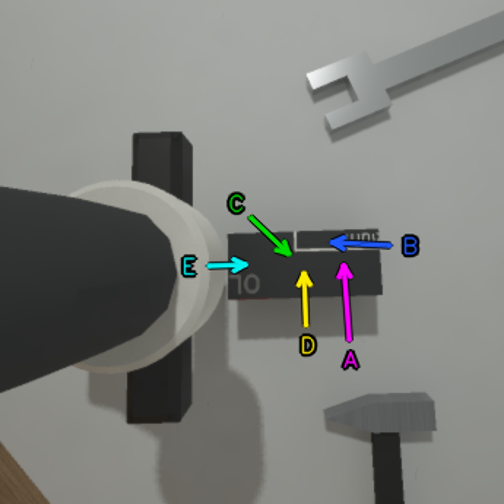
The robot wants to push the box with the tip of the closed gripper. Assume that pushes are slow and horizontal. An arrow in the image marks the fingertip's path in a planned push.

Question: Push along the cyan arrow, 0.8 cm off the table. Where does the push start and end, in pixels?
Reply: From (209, 265) to (245, 264)

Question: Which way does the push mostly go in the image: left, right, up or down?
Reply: right

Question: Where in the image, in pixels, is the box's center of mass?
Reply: (302, 263)

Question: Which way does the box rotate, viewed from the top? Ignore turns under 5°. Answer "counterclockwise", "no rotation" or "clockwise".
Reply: no rotation
